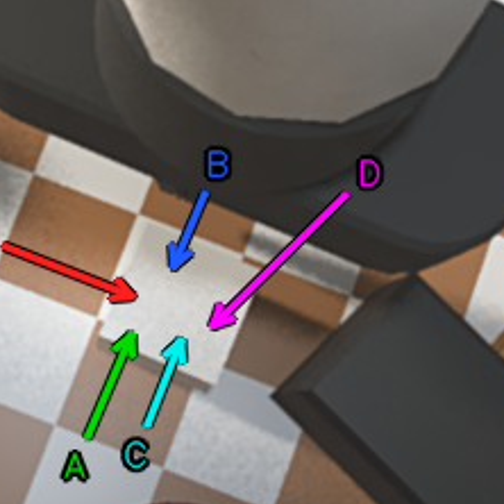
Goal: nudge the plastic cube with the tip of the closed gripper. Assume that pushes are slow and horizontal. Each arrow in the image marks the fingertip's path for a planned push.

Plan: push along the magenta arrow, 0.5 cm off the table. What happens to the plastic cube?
It slides, and turns clockwise by about 20° (seen from above).
